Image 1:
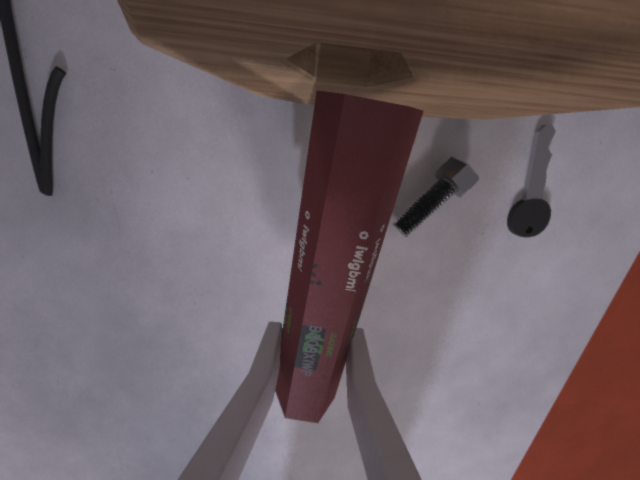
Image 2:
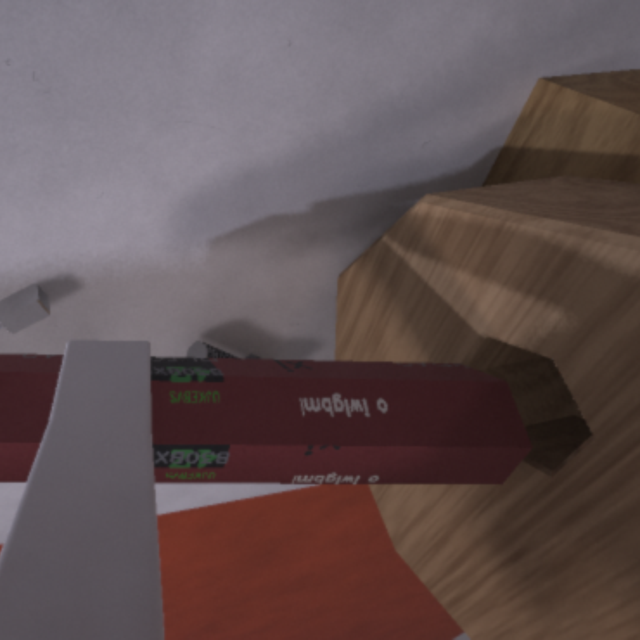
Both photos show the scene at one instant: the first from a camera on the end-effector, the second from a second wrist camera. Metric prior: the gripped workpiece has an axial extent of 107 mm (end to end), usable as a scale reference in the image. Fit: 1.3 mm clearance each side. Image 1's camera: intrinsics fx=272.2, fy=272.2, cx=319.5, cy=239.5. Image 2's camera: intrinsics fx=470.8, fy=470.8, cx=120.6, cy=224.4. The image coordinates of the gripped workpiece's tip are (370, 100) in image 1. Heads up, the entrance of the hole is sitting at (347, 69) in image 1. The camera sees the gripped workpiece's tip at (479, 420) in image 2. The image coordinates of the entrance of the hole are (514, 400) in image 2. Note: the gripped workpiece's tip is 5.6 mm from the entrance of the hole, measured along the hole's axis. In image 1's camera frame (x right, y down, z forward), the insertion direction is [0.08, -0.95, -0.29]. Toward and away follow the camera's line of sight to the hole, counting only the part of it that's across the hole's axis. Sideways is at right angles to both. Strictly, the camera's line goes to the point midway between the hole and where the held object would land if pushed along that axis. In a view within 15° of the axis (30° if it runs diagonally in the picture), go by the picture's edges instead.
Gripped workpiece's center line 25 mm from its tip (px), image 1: (347, 203)
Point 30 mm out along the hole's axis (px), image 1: (334, 204)
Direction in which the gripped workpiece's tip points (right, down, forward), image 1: [0.17, -0.88, -0.45]
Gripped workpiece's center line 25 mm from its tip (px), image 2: (372, 419)
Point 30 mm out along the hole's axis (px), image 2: (392, 428)
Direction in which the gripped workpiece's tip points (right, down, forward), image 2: [1.00, 0.04, 0.07]
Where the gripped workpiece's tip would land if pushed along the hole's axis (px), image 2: (501, 415)
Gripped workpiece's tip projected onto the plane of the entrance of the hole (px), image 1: (373, 72)

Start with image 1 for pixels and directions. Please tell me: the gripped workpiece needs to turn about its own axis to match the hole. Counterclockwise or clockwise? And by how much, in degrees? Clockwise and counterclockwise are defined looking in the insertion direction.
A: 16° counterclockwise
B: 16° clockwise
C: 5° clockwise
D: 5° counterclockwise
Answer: C

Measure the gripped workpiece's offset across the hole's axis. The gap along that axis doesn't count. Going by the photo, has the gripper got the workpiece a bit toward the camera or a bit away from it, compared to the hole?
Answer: A bit away from the camera, 1.1 mm.

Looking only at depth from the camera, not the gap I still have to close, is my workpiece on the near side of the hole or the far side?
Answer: It's on the far side.

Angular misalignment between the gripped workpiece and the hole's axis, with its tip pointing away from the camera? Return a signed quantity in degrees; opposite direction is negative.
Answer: -9

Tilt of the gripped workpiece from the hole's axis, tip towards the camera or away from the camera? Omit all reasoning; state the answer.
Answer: Towards

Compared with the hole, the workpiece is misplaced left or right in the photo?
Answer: Right

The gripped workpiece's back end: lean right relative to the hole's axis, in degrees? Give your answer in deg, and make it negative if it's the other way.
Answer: -6

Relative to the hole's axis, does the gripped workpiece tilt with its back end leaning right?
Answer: No
